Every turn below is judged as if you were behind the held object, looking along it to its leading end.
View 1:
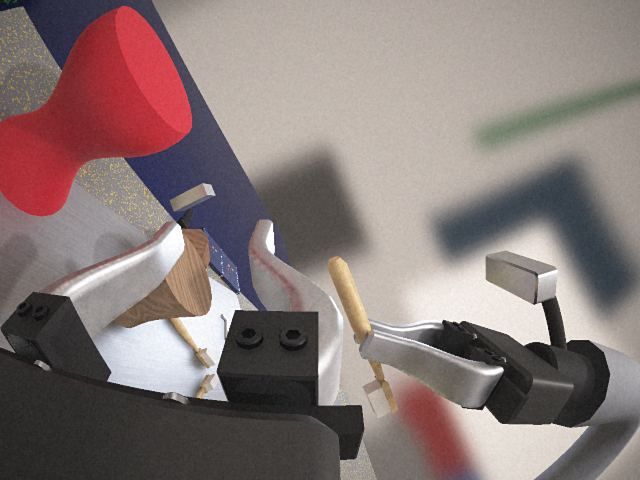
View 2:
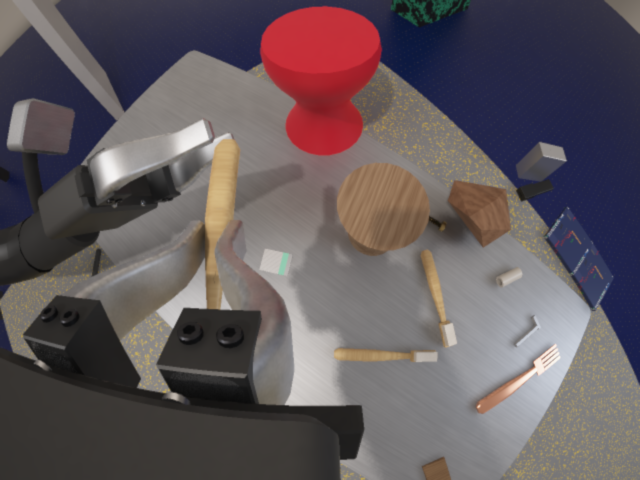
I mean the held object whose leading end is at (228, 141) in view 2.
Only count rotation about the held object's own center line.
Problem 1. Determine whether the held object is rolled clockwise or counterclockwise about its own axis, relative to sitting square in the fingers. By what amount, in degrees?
clockwise, 8 degrees
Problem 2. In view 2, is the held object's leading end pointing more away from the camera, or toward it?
away
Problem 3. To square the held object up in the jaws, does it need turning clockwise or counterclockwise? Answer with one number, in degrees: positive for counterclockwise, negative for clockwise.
8
